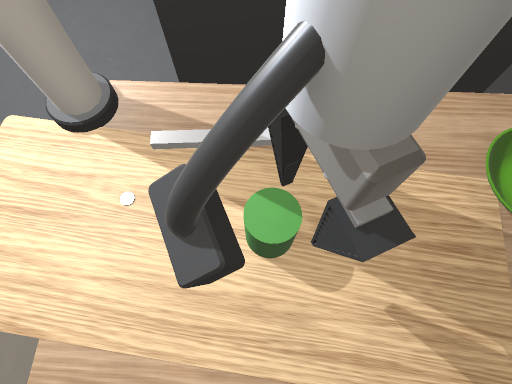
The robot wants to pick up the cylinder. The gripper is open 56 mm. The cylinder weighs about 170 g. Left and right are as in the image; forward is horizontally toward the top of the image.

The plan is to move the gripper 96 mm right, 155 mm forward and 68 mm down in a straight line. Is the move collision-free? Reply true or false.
true
